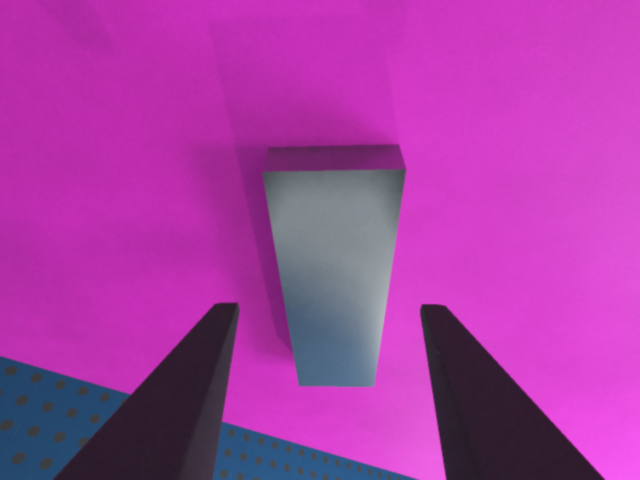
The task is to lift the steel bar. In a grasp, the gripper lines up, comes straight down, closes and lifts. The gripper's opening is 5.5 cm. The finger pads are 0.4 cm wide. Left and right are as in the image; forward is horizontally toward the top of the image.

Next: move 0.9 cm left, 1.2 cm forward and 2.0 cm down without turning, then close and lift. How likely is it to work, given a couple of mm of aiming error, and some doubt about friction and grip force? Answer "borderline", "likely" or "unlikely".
borderline
